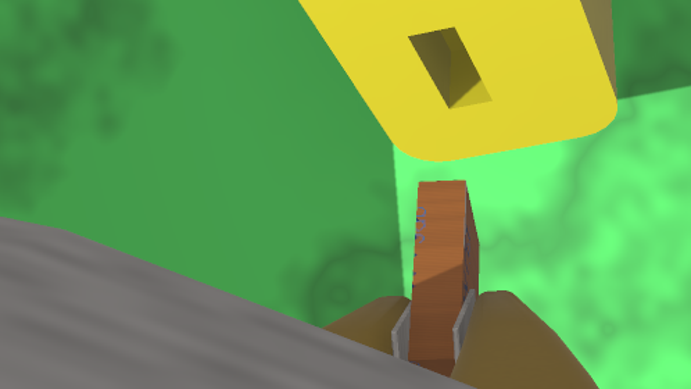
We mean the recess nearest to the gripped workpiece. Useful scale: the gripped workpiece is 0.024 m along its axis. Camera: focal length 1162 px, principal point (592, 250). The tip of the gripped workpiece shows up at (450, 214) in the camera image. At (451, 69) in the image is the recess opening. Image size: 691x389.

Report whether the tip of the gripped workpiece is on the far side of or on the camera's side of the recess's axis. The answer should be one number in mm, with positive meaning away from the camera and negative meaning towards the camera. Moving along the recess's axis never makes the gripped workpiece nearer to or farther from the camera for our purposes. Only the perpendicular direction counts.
1.0

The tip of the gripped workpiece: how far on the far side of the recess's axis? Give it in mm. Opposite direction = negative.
1.0

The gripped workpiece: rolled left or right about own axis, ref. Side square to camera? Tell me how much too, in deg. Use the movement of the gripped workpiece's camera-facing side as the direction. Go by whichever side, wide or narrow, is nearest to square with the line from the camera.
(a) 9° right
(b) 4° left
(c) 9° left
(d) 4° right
c

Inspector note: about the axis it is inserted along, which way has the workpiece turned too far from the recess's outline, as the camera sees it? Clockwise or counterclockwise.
clockwise
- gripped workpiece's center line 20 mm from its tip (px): (444, 353)

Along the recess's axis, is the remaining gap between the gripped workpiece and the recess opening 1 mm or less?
no
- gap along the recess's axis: 23.3 mm
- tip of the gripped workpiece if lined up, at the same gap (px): (446, 209)
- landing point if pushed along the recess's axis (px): (455, 74)
